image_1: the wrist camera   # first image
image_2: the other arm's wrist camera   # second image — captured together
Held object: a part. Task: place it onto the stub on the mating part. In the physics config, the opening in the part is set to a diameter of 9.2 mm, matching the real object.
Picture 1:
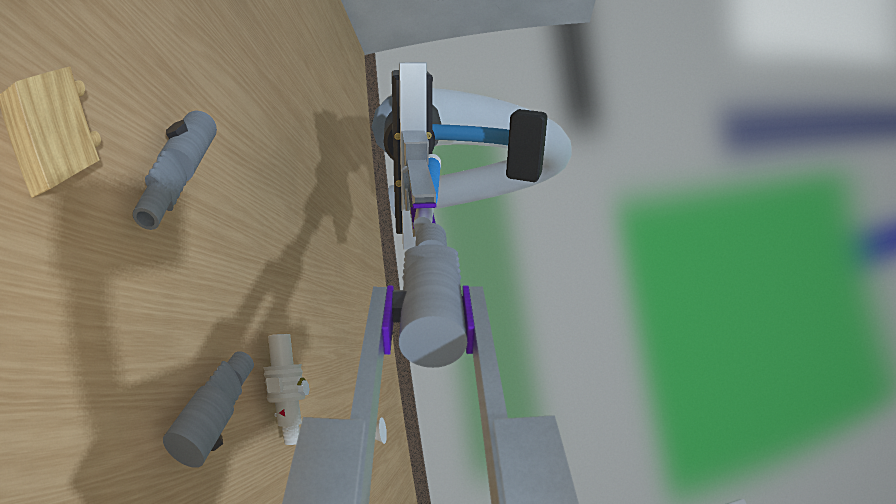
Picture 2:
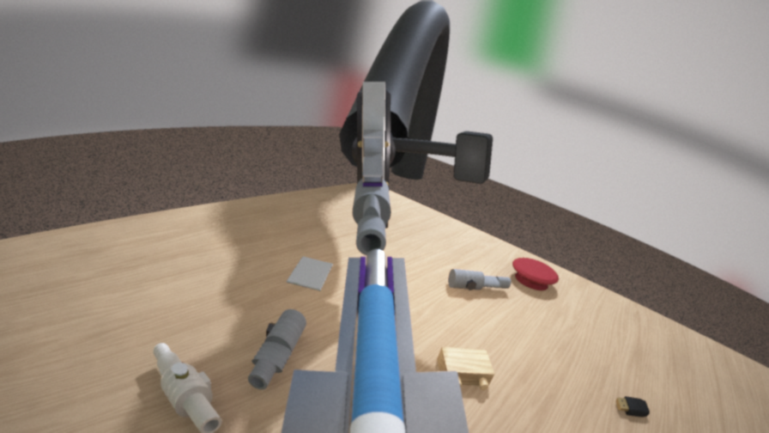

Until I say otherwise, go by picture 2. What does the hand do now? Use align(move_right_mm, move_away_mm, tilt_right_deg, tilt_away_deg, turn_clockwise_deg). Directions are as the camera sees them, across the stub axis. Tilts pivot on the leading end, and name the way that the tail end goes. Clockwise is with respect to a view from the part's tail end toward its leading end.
align(2.3, 4.2, 0, 3, 0)

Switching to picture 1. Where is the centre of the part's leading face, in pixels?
(431, 236)

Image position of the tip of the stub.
(422, 225)

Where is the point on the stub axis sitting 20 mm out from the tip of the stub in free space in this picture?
(419, 245)

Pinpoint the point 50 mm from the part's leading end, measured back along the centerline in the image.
(432, 300)

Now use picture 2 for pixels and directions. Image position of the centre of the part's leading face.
(370, 243)

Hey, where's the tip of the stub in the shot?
(376, 258)

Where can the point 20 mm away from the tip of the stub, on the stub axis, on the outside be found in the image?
(375, 240)

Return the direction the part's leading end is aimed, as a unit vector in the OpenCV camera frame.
[0.01, 0.37, -0.93]

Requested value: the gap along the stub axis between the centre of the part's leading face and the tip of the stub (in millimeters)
6.6 mm

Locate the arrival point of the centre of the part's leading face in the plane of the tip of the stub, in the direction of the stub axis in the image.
(370, 249)

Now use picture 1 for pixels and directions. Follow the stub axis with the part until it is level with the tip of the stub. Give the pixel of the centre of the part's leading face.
(431, 229)
